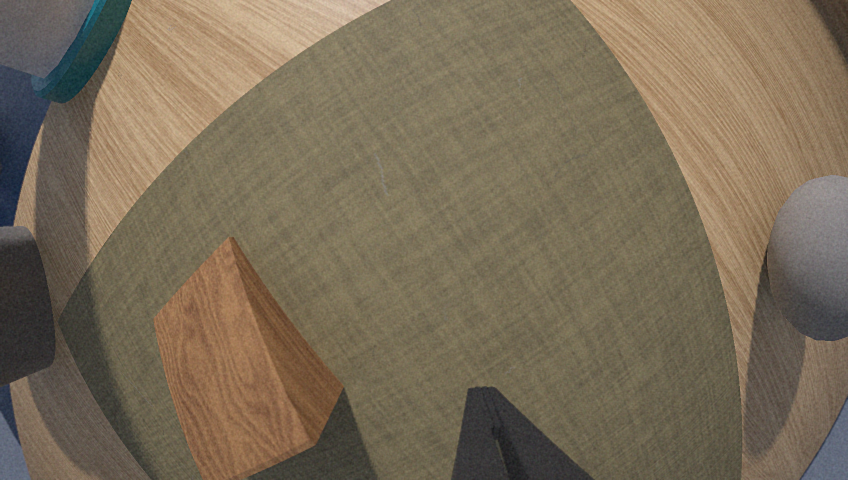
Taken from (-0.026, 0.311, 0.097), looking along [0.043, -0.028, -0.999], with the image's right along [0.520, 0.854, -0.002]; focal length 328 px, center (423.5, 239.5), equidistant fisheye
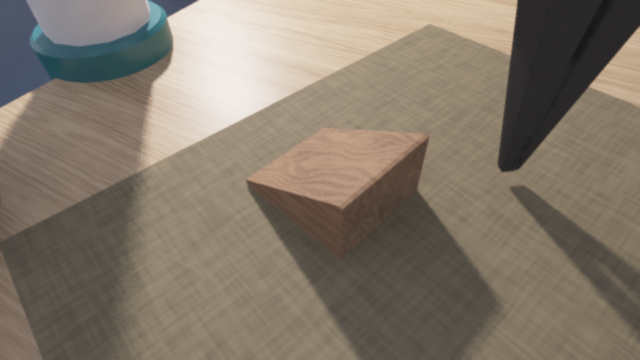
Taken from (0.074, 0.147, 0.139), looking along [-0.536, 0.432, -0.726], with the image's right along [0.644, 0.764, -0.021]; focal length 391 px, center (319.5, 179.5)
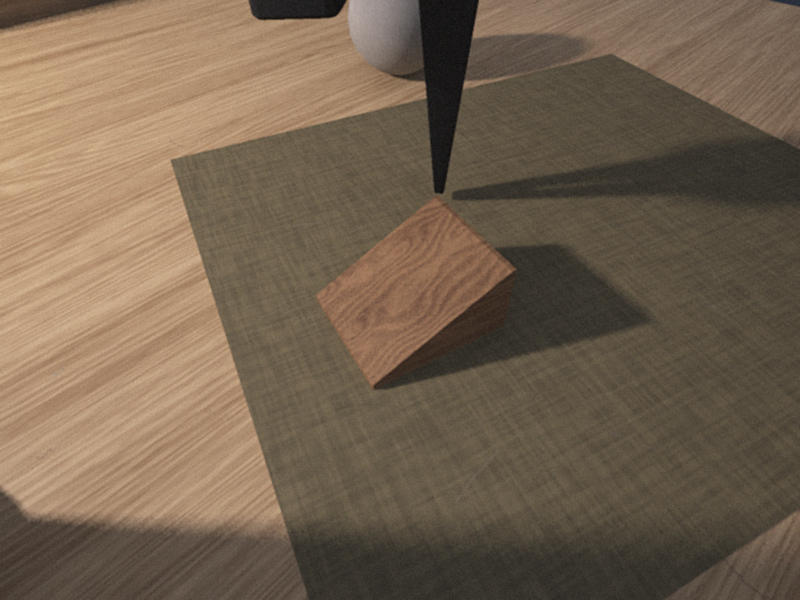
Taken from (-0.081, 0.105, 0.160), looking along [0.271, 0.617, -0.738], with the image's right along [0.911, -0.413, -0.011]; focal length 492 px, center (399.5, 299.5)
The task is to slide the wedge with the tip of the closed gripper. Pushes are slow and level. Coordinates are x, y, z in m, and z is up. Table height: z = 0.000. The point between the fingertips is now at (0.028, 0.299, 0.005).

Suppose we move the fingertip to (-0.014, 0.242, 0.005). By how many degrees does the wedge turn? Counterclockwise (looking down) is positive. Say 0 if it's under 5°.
0
